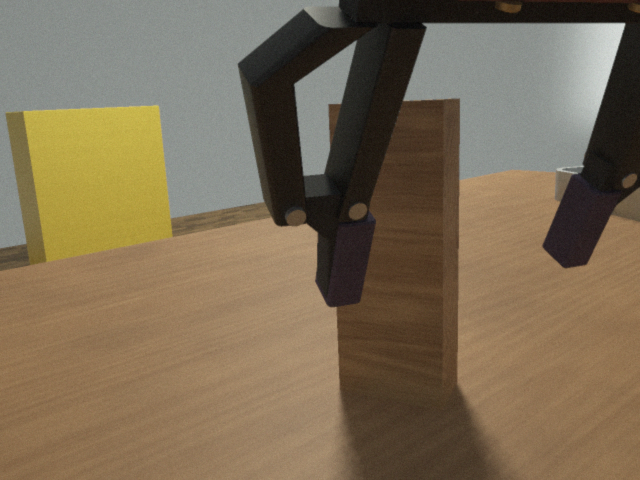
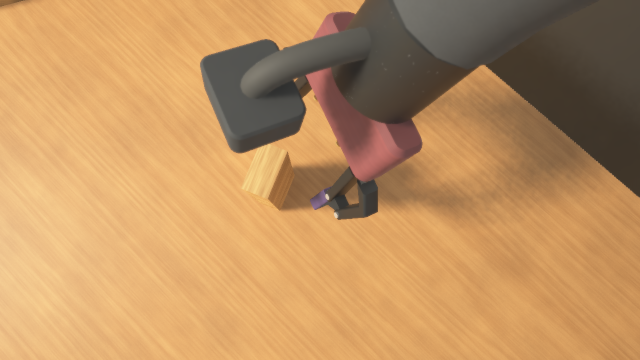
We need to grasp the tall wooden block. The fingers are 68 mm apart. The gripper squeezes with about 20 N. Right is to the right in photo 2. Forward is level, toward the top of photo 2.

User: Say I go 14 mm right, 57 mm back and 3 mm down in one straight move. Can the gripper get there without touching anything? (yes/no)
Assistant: no
